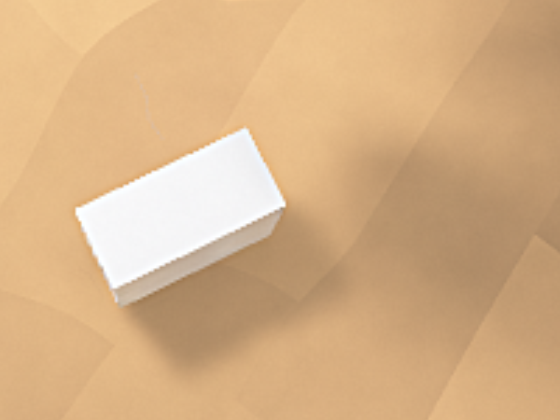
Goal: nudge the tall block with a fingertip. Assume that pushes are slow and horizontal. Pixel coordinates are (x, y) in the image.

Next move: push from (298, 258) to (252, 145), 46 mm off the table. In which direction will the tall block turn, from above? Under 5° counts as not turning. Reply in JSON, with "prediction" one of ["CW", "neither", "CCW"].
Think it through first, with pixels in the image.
In the image, it goes mostly up.
The center of mass is at (179, 223). Projected to the push's height, it's at (179, 217).
The push's line passes right of the center of mass.
Pushing up, right of the center of mass, turns it counterclockwise.
Answer: {"prediction": "CCW"}
